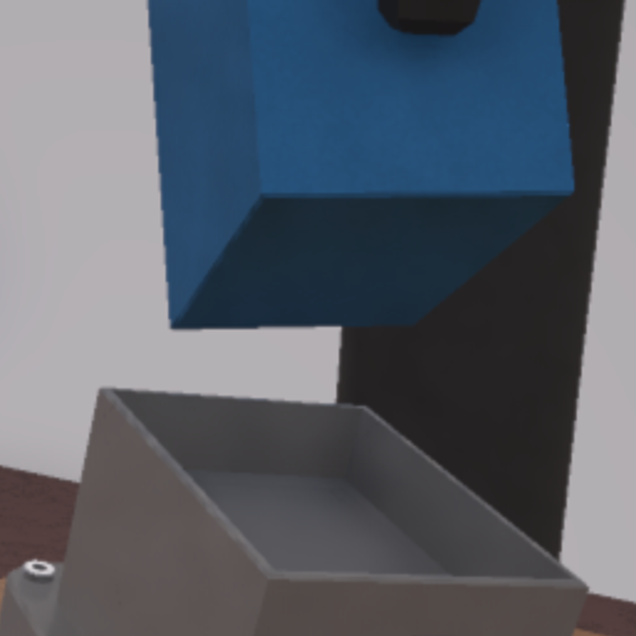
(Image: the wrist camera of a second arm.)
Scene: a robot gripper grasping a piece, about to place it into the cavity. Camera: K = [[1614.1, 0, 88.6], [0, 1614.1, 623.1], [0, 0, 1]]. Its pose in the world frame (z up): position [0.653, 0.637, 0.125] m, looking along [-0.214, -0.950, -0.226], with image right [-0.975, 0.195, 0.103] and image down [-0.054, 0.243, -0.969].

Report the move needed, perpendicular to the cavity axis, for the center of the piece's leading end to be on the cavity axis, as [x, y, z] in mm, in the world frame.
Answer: [-3.2, 2.2, -0.7]

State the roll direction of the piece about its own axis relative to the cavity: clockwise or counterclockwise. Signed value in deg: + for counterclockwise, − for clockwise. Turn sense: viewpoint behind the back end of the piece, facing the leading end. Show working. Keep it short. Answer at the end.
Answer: Across its leading end, its midline runs from [213, 272] to [481, 268]
Matched to the cavity, that would run from [223, 263] to [467, 277]
So it's rolled about 12° clockwise
=> -12

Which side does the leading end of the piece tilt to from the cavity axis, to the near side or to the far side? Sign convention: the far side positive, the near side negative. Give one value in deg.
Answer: -30

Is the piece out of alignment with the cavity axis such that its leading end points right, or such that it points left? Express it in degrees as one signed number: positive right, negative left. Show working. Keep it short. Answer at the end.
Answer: Leading end at [349, 270]
30 mm back along its center line: [330, 38]
If it were straight, that would be at [415, 17]
The difference has a component of 80.6 px left
At about 8.31 px/mm, that's 80.6 / 8.31 = 9.7 mm
Its back end leans asin(9.7 / 30) = 19° that way, so its leading end points right
=> 19

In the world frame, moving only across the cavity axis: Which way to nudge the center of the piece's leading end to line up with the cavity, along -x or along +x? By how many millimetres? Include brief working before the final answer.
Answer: Move right ≈ 3.8 mm, along [-0.93, 0.35, -0.12]
Move to the far side ≈ -0.9 mm, along [-0.37, -0.90, 0.21]
x: 3.8 × -0.93 + -0.9 × -0.37 = -3.2 mm
=> 3.2 mm -x

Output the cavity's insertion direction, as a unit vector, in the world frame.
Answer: [0.04, -0.24, -0.97]

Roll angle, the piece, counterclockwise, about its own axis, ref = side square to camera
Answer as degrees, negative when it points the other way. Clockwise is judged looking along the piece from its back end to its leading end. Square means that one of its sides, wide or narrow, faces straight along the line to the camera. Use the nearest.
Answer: 19

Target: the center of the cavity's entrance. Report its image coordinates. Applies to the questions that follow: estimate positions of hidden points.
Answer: [325, 477]

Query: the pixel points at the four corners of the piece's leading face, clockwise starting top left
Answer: [264, 198], [569, 195], [413, 325], [173, 330]

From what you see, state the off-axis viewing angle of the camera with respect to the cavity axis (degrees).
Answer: 71

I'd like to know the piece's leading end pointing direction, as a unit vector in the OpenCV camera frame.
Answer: [0.06, 0.99, -0.09]

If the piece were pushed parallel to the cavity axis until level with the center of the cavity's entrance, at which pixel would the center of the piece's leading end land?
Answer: [297, 468]

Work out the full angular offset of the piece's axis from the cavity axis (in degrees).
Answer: 35
